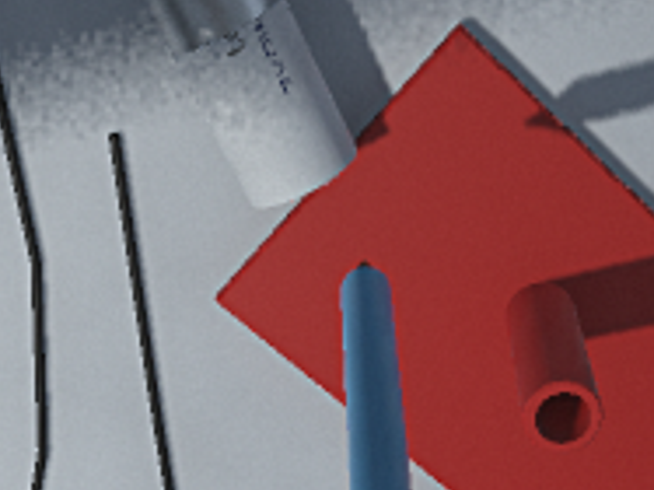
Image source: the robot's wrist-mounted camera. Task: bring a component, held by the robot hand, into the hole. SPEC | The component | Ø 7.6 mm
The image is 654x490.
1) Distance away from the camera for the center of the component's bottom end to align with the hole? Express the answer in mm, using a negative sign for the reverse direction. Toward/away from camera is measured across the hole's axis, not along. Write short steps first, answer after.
Leading end at (364, 262), hole at (563, 418)
Gap along the axis ≈ 0.2 mm
Pushed straight in, it lands at (364, 261)
Its miss has a component of 181.1 px towards the camera
Scale that way ≈ 5.76 px/mm
Offset = 181.1 / 5.76 = 31.4 mm
=> 31.4

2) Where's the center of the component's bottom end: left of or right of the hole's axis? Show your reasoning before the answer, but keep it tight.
Leading end at (364, 262), hole at (563, 418)
Gap along the axis ≈ 0.2 mm
Pushed straight in, it lands at (364, 261)
Its miss has a component of 178.8 px left
Scale that way ≈ 6.2 px/mm
Offset = 178.8 / 6.2 = 28.8 mm
=> Left

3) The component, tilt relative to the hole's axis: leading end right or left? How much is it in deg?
2 degrees left

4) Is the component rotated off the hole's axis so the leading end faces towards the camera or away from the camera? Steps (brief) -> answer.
If it were straight, the component would be seen about 21° from end-on
It's seen about 23° from end-on
Its tail end leans 23 - 21 = 2° away from the camera, so its leading end points towards the camera
=> Towards
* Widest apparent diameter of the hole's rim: 57 px
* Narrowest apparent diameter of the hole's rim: 51 px
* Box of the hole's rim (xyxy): [535, 392, 591, 443]
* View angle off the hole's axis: 27 degrees
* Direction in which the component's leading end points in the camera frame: [-0.05, -0.59, 0.81]
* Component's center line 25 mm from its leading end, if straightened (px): (363, 325)
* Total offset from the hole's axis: 42.7 mm
